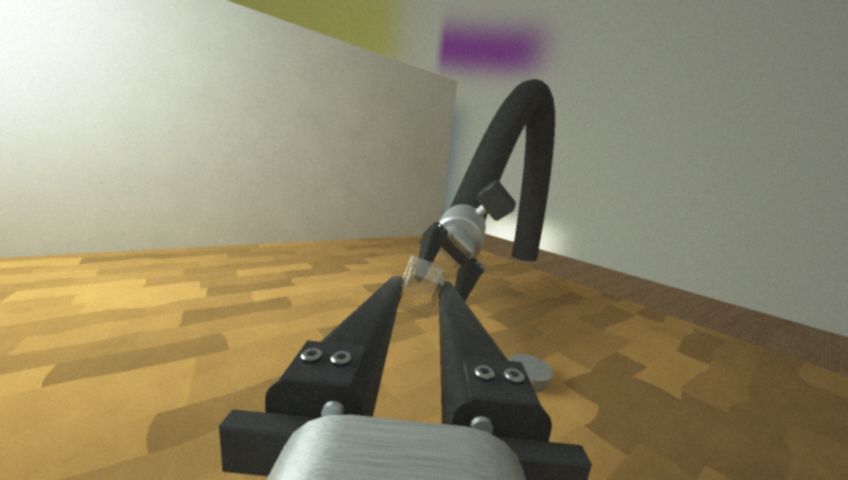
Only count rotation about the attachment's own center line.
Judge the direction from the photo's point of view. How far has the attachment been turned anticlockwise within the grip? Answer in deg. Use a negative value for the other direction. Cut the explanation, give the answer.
-15.2
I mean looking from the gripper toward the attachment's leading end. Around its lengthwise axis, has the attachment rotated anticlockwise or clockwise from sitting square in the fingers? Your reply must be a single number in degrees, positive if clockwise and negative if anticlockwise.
15.2
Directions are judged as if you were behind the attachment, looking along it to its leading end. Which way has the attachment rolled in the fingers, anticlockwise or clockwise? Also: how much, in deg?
15.2° clockwise
